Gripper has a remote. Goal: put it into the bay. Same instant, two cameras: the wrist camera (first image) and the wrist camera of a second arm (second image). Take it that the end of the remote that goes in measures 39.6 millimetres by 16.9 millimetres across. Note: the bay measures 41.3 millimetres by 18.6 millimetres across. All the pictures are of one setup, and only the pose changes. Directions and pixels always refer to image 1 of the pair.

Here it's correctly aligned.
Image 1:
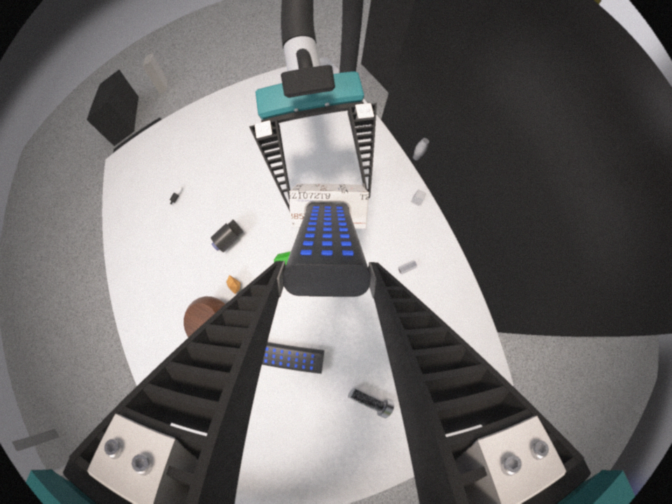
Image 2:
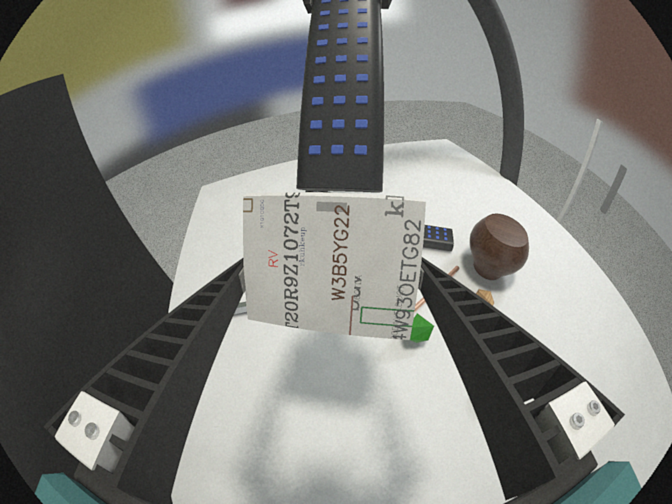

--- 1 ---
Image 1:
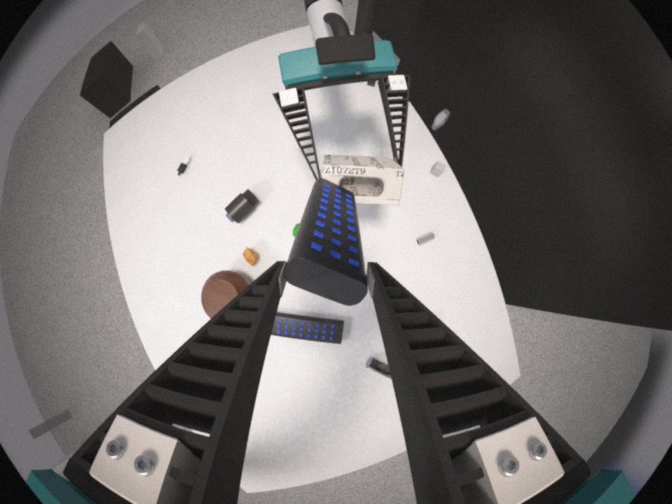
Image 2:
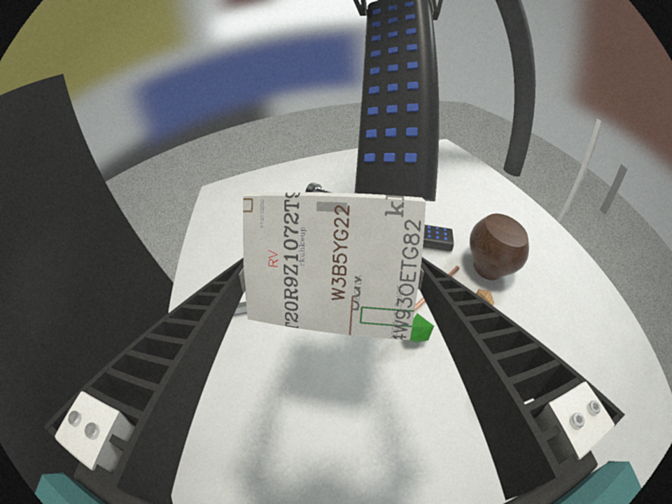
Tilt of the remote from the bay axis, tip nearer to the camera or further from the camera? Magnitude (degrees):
Further, 1°
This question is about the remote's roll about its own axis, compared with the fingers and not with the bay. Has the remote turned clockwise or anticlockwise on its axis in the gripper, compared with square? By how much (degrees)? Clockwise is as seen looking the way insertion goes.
Clockwise, 25°
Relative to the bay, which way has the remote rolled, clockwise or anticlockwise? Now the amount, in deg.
Clockwise, 25°
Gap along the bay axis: 1.0 mm

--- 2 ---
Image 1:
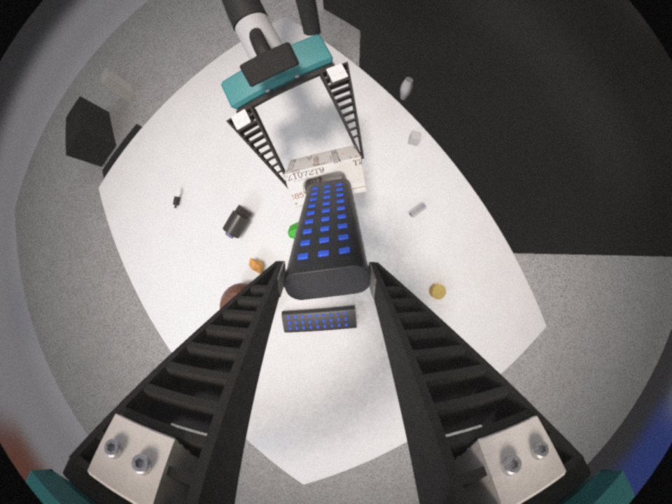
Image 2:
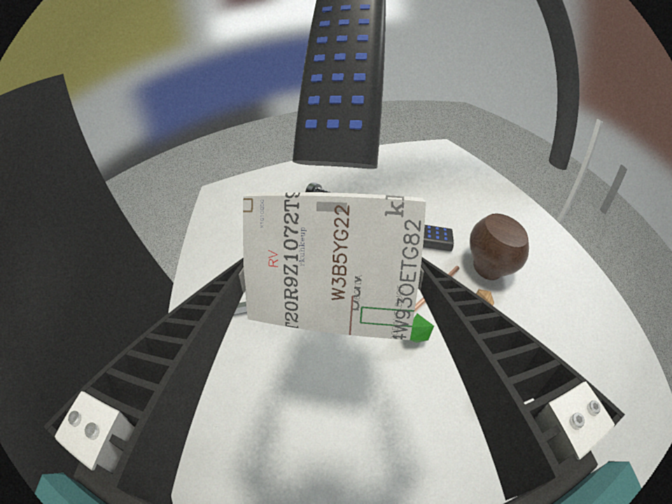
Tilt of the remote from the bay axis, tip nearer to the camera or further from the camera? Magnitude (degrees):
Further, 2°
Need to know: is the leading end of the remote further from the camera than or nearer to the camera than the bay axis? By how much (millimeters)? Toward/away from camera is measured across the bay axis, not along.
Nearer, 0.3 mm
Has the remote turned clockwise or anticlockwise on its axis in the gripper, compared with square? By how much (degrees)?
Anticlockwise, 11°
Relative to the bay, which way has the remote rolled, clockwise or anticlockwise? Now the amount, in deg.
Clockwise, 3°
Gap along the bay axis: 14.6 mm

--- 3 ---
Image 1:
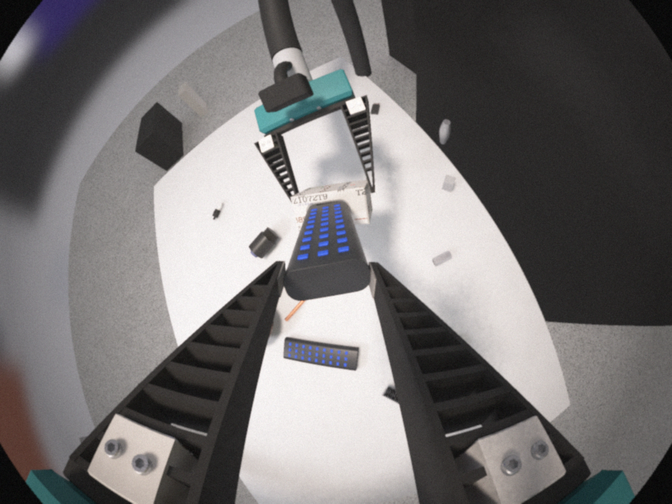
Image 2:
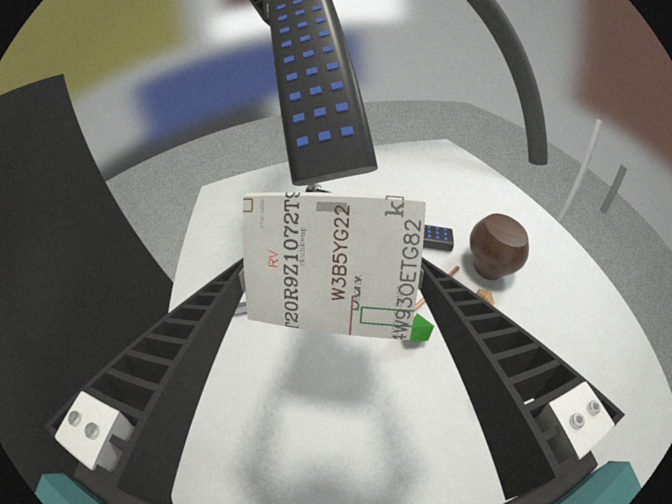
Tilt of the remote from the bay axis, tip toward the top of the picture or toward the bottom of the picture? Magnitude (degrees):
Down, 1°
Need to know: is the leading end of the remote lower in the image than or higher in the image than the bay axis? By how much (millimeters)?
Higher, 1.7 mm
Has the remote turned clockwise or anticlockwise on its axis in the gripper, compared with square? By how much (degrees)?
Anticlockwise, 12°
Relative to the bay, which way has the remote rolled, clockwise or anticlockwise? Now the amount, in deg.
Anticlockwise, 1°
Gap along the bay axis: 8.7 mm

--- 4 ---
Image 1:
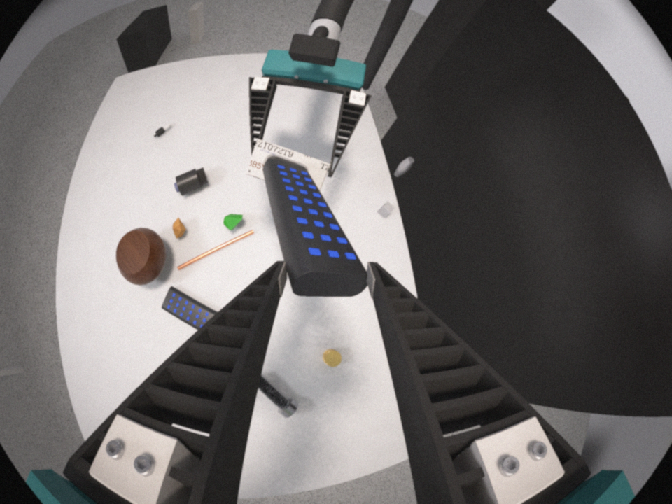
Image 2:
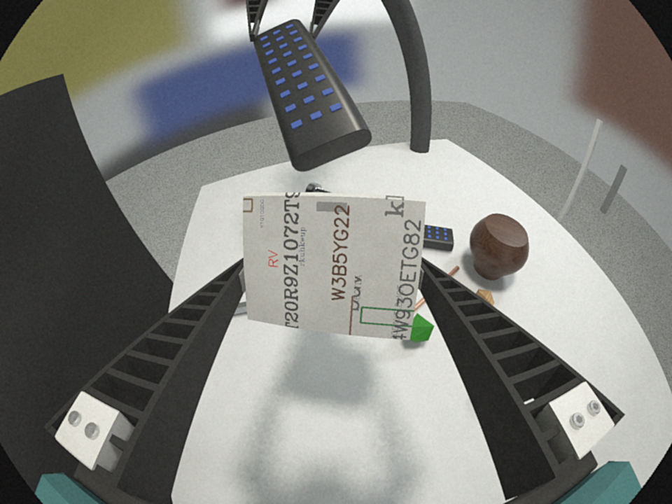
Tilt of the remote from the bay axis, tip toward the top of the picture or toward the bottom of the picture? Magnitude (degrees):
Up, 23°
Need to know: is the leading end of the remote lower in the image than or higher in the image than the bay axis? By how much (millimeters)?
Lower, 1.0 mm
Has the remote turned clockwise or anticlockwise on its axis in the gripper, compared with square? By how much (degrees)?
Clockwise, 25°
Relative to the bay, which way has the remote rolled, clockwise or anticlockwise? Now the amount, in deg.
0°
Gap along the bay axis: 20.8 mm
